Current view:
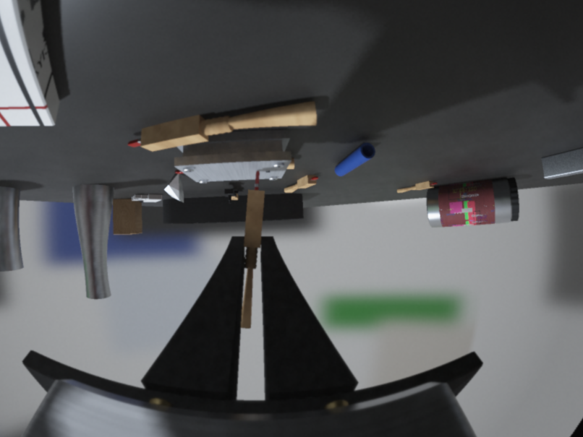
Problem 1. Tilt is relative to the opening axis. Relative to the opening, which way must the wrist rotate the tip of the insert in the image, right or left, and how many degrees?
Left, 7 degrees

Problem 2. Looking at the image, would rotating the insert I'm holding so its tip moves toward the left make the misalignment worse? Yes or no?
No

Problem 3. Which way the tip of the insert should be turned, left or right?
It should be turned to the left.

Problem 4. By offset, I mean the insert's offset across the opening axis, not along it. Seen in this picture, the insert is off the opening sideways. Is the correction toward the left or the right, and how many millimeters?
Toward the right, 5.3 mm

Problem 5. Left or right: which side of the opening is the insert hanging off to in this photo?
left
